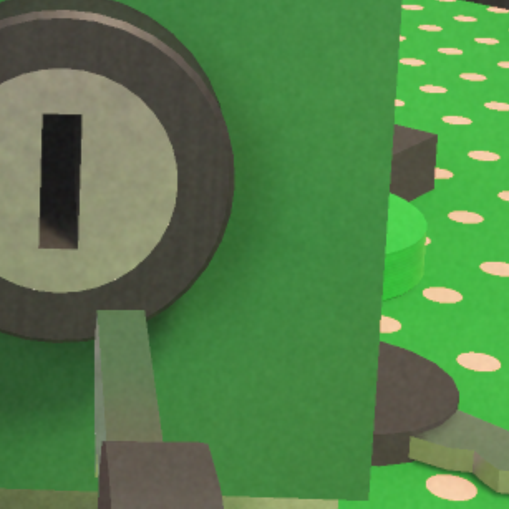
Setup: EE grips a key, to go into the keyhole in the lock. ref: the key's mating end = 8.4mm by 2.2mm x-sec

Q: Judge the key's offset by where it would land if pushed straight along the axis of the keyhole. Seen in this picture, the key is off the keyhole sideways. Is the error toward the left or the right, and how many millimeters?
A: Toward the right, 2.5 mm
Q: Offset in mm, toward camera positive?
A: -1.9 mm
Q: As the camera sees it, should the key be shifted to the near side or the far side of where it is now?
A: the near side
